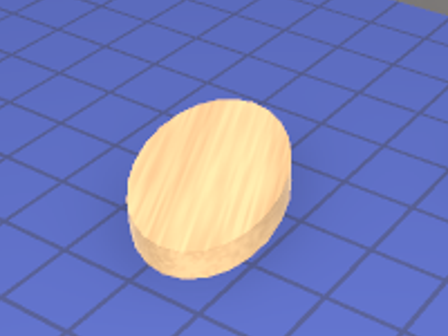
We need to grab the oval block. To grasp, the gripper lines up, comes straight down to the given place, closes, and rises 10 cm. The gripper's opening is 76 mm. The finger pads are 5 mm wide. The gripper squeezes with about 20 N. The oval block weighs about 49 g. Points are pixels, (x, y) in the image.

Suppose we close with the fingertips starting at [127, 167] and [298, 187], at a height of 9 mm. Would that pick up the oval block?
Yes
